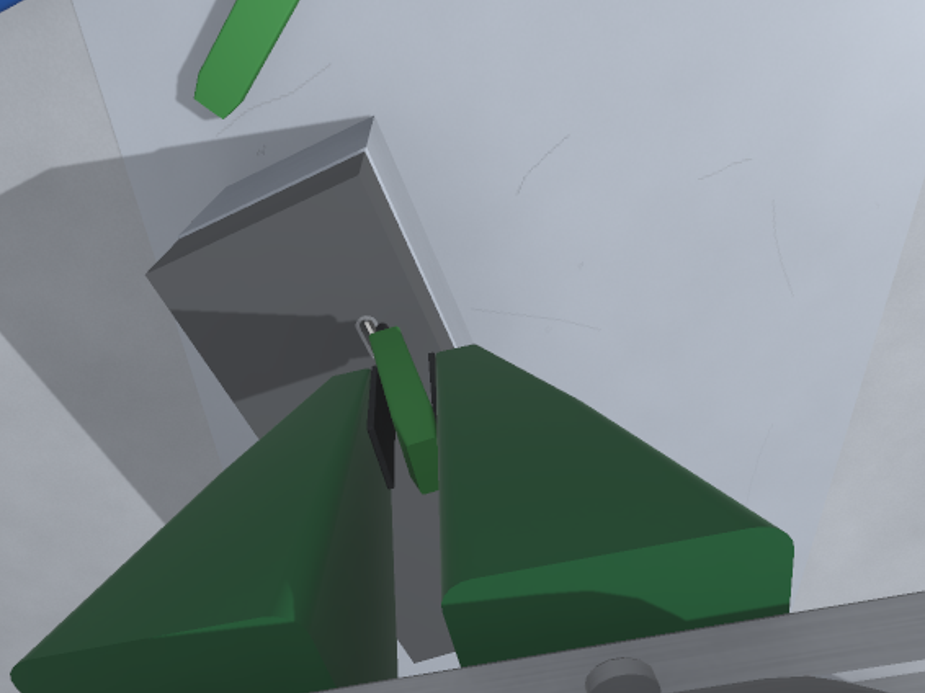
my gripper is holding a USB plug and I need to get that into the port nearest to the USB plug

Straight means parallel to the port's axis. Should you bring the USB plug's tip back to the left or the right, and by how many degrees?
The right, 9°
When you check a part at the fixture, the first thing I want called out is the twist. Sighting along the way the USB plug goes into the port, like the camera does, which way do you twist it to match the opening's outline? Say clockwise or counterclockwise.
counterclockwise
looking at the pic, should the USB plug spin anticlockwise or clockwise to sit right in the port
anticlockwise
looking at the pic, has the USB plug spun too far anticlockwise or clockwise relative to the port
clockwise
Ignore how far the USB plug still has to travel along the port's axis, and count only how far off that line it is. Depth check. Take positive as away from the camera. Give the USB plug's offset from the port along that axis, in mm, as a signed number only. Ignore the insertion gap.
-0.9
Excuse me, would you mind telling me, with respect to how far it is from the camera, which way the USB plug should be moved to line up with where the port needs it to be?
Farther from the camera
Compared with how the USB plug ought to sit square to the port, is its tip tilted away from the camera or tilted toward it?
Away from the camera
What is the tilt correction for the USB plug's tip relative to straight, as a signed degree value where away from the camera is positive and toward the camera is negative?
-5°
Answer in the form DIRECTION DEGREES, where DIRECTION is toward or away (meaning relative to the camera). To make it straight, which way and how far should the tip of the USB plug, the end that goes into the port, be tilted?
toward 5
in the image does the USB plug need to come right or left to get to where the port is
left
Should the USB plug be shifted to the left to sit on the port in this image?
Yes
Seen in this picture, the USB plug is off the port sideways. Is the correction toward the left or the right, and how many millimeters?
Toward the left, 2.5 mm
